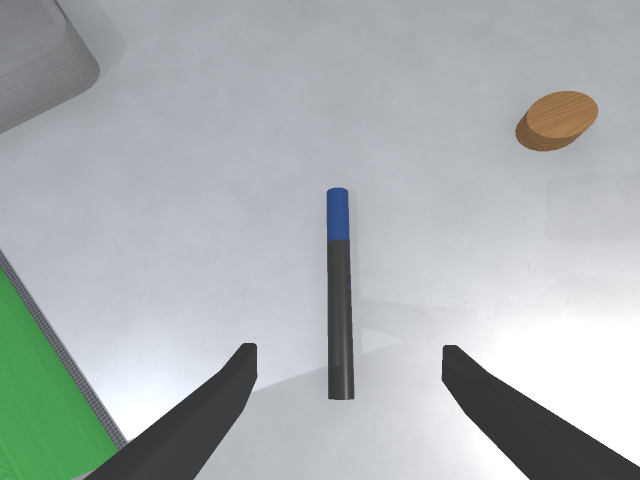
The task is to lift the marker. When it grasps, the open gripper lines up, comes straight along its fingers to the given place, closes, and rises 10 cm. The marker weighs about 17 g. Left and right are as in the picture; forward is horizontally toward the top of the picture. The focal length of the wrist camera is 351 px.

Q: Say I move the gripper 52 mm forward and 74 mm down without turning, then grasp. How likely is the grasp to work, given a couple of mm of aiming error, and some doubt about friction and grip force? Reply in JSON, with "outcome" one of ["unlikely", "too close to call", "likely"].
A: {"outcome": "too close to call"}
